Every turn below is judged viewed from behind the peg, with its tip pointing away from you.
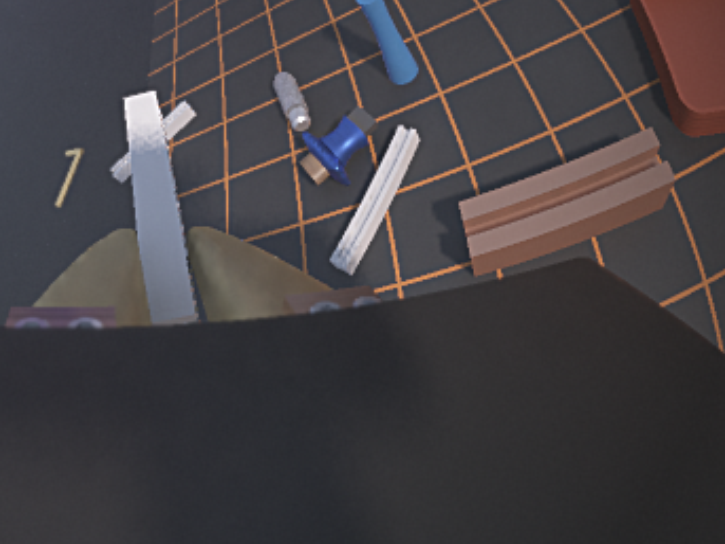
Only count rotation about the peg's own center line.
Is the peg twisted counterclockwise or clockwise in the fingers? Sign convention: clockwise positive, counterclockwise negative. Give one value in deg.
-16

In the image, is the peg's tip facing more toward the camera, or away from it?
away
